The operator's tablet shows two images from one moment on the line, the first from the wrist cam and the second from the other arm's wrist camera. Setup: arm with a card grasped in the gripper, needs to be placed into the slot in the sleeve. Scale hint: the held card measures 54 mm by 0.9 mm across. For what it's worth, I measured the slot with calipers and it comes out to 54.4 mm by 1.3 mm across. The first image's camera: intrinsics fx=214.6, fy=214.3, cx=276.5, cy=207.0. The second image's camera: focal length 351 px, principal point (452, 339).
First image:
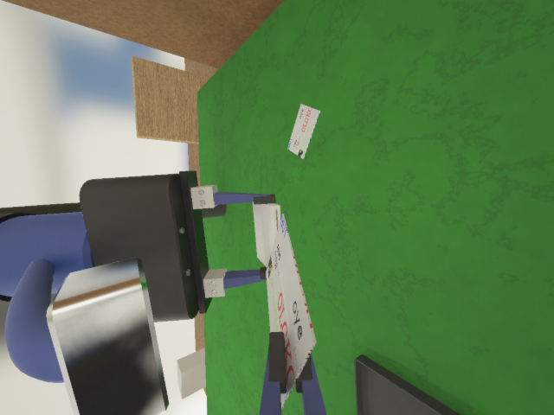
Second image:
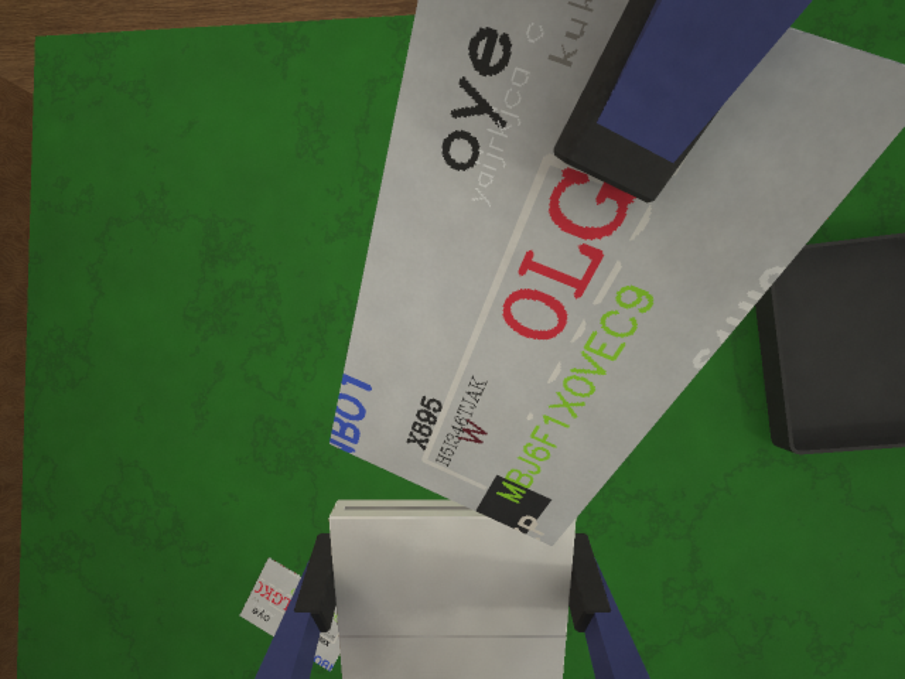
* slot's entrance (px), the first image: (278, 243)
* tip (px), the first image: (274, 245)
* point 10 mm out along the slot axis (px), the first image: (284, 247)
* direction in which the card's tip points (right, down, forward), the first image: [-0.10, -0.46, 0.88]
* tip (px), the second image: (438, 492)
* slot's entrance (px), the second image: (452, 508)
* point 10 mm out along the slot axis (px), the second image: (452, 472)
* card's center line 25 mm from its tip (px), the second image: (476, 412)
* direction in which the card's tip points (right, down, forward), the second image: [-0.31, 0.82, 0.49]
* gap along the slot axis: 9.9 mm
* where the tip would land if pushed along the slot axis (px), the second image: (438, 531)
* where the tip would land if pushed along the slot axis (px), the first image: (269, 241)
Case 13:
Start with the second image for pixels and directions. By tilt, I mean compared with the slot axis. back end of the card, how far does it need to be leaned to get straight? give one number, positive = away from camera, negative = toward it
+19.2°
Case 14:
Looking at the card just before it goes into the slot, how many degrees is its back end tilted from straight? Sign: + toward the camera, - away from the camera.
+19.2°
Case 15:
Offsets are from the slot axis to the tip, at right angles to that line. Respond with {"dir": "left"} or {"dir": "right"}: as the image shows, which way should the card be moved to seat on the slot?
{"dir": "right"}
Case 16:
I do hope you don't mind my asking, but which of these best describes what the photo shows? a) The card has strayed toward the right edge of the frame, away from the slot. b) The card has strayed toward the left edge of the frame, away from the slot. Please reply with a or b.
b
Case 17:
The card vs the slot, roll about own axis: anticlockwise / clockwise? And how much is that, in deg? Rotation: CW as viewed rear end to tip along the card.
clockwise, 12.3°
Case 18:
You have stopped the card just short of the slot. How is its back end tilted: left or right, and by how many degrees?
Right, 17.4°
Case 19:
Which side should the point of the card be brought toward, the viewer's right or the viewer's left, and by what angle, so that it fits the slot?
The viewer's right, 17.4°
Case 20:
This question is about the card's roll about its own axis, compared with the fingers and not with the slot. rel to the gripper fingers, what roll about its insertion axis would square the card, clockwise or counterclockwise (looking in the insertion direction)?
counterclockwise
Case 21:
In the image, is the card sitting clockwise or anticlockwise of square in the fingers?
clockwise
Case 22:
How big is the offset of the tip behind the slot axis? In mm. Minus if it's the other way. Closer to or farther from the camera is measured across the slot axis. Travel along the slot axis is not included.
-7.8
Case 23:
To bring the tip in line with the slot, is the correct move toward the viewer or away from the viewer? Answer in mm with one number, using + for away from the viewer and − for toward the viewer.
7.8
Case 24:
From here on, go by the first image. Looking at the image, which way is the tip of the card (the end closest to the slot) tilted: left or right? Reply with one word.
right
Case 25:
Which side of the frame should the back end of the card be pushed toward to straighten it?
Right
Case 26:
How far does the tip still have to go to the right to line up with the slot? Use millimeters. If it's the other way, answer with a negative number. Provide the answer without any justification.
8.1
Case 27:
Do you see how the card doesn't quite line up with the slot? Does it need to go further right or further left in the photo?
It needs to go further right.
